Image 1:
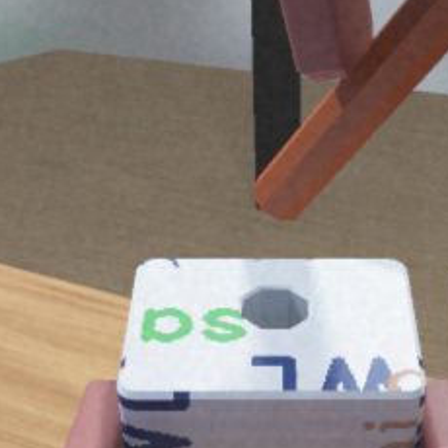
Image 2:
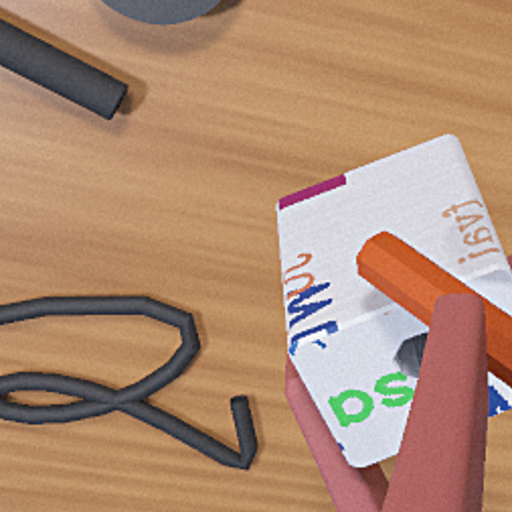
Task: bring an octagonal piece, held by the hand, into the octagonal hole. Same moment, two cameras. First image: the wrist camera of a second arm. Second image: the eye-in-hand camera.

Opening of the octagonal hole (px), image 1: (275, 306)
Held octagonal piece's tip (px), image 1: (275, 200)
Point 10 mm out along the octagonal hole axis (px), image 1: (275, 237)
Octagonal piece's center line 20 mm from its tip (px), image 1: (354, 108)
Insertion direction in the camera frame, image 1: [0.00, 0.78, 0.62]
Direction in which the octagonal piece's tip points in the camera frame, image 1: [-0.49, 0.47, 0.73]
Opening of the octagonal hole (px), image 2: (424, 357)
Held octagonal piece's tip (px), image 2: (374, 253)
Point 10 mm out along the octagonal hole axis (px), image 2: (434, 398)
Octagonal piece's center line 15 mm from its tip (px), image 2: (448, 306)
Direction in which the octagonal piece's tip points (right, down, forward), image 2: [-0.73, -0.47, 0.50]
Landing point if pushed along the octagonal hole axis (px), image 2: (372, 245)
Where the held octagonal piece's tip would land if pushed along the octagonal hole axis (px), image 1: (275, 213)
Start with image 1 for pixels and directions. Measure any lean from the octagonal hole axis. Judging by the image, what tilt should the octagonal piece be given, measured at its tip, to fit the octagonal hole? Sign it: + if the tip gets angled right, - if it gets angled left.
29°
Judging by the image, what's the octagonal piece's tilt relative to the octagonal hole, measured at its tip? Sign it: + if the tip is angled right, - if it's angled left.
-29°
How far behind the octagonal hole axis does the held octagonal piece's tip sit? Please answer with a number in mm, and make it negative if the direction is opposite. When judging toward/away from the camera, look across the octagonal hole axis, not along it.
21.7
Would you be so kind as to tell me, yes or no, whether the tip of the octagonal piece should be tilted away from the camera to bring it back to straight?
No
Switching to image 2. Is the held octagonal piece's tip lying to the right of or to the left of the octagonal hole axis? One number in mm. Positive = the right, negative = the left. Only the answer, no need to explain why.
-3.5
